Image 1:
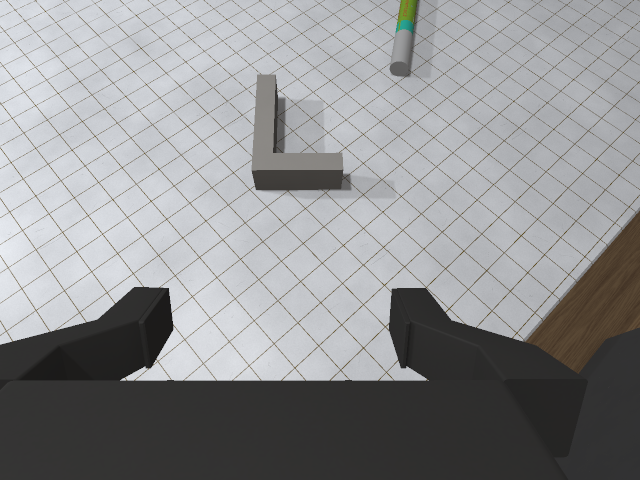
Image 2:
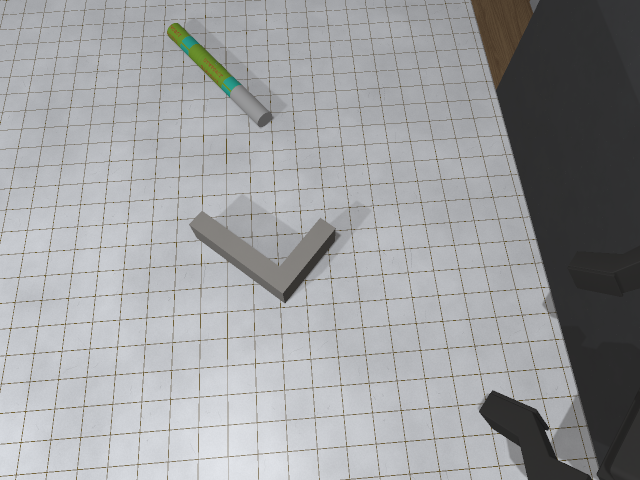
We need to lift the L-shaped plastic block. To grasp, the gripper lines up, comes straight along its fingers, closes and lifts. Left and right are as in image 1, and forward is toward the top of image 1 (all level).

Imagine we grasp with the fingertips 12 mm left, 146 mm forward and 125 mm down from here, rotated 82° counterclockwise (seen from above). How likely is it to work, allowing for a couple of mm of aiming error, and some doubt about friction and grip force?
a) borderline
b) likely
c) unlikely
b
